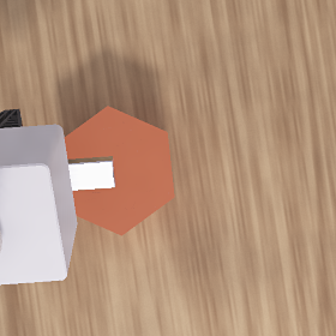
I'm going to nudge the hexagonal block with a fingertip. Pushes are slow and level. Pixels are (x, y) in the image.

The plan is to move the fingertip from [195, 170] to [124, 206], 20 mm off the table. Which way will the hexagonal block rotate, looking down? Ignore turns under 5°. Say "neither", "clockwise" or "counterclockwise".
clockwise
